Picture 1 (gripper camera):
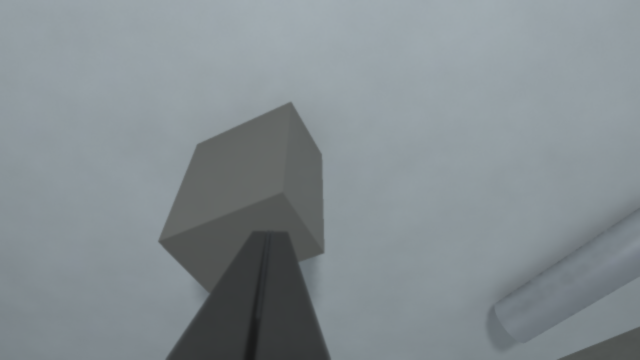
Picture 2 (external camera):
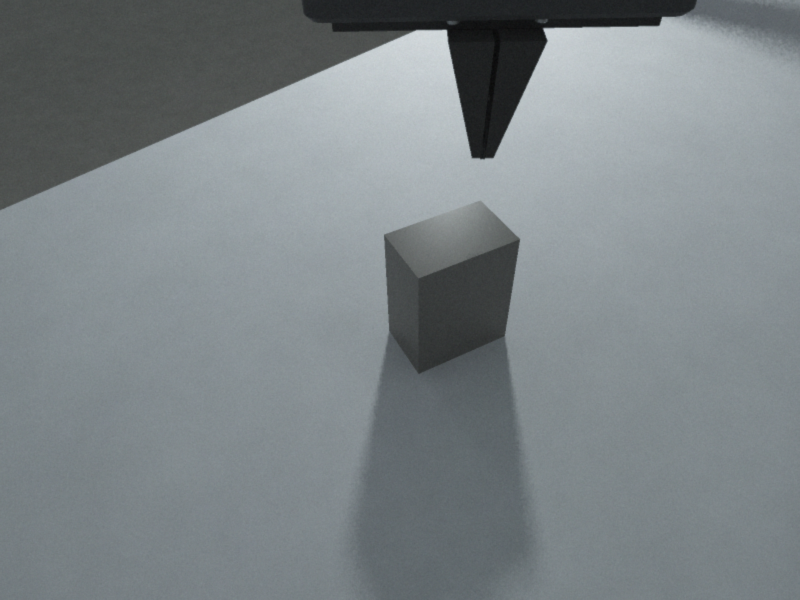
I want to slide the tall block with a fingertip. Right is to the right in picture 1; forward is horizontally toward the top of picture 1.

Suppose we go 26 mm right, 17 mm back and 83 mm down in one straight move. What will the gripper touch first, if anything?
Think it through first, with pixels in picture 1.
Path of the gripper's tip: (271, 247) to (340, 148)
Height above the table: 101 mm to 18 mm
After 31 mm, a finger hits the tall block at (299, 216).
Answer: The tall block
